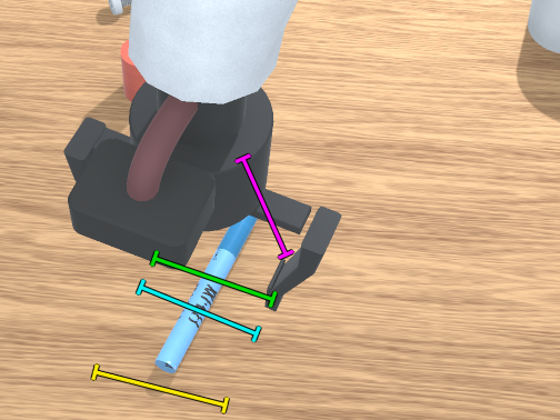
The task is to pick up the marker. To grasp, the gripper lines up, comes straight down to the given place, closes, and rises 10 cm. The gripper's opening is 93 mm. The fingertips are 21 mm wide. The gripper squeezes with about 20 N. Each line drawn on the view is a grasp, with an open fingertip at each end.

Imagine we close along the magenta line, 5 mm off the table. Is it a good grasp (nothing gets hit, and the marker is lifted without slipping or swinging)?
No
